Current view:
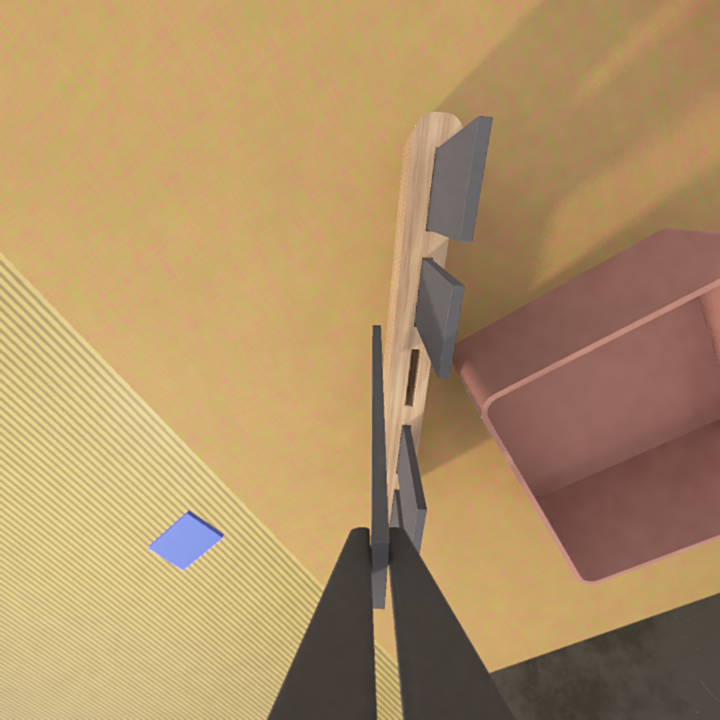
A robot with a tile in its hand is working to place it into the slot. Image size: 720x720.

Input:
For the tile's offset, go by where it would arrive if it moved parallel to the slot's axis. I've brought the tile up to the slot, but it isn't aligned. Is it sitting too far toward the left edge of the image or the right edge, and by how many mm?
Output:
The left edge, 14.8 mm

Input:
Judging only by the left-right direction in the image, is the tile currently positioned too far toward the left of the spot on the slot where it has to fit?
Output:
Yes

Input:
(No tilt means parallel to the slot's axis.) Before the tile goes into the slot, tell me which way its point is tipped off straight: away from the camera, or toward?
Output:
Toward

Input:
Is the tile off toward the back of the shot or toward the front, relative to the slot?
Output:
Toward the front

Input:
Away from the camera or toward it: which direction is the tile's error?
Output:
Toward the camera.

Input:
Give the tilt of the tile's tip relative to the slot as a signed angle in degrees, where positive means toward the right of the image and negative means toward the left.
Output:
+3°

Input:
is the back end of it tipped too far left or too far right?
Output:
left

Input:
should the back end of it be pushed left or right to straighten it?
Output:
right

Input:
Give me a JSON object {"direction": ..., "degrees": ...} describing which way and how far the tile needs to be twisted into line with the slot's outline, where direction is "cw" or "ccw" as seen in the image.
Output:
{"direction": "cw", "degrees": 4}
